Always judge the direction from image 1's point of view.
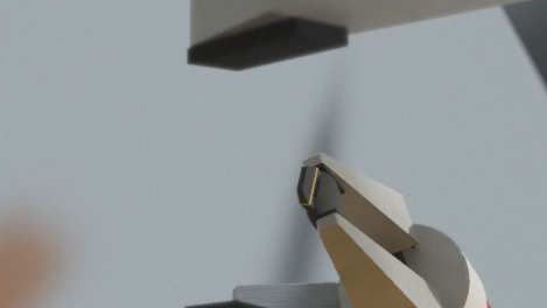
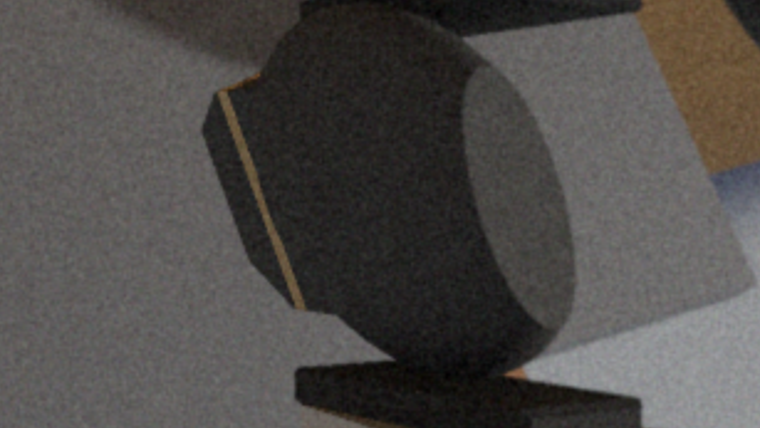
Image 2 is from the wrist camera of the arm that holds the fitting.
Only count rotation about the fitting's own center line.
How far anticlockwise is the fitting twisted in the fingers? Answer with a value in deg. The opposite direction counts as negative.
-24.3

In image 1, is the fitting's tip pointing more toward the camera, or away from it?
toward
